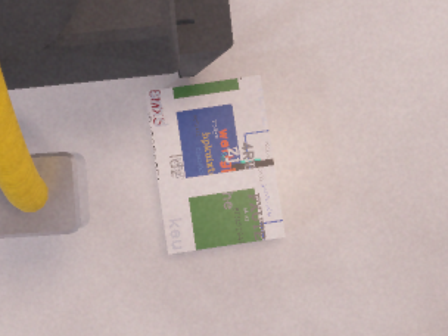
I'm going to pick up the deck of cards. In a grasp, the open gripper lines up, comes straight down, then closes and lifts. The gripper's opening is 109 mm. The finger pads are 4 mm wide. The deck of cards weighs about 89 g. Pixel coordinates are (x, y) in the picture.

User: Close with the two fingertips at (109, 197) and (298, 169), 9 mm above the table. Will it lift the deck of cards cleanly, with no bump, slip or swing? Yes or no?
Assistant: Yes
